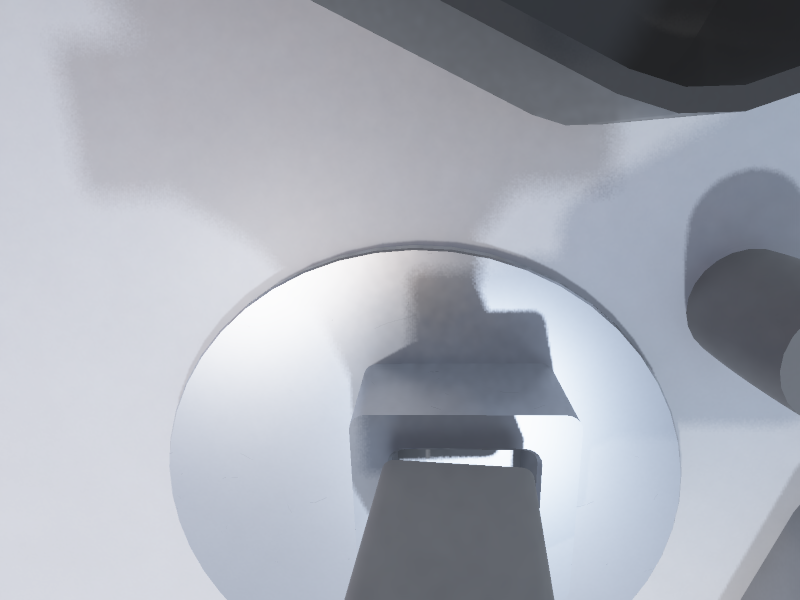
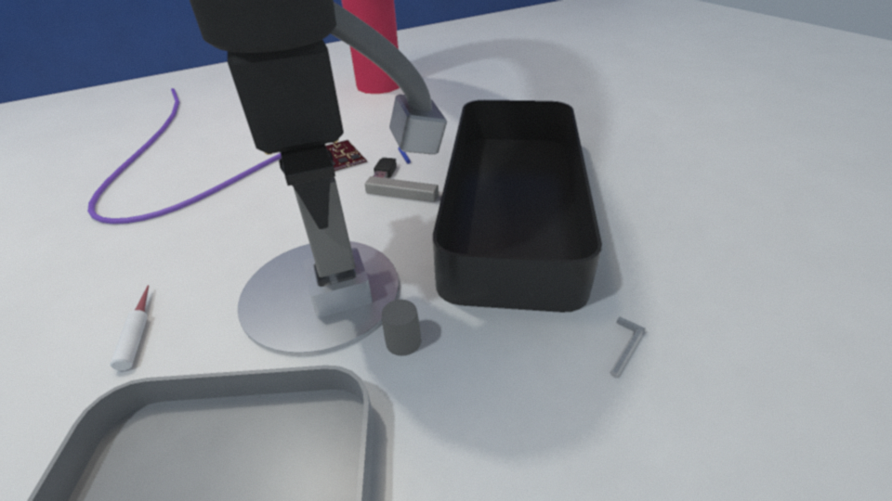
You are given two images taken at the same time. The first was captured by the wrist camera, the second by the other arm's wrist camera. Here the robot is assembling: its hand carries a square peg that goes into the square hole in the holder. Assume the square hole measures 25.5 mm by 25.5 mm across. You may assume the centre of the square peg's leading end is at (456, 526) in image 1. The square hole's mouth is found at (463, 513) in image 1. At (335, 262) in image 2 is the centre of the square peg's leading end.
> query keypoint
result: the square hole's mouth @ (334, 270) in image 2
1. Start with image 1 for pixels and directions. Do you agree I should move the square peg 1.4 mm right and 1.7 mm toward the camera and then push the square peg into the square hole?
No. That move goes the wrong way. Swing the square peg's rear end 5° right, pivoting on its tip. Shift the square peg 1.4 mm right and 1.7 mm away from the camera. Then guide it straight in.
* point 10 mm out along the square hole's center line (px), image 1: (467, 555)
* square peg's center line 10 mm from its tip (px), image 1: (453, 573)
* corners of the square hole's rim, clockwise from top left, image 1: (390, 451), (538, 452), (531, 571), (395, 568)
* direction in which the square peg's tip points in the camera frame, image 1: [0.14, -0.30, 0.94]
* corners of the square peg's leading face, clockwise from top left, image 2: (314, 257), (349, 249), (356, 268), (319, 277)
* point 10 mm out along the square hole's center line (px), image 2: (331, 259)
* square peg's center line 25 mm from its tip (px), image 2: (327, 232)
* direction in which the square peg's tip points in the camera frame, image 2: [0.06, 0.80, 0.59]
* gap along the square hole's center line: 5.2 mm
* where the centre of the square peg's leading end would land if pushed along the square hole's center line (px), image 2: (336, 268)
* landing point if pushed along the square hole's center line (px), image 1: (455, 506)
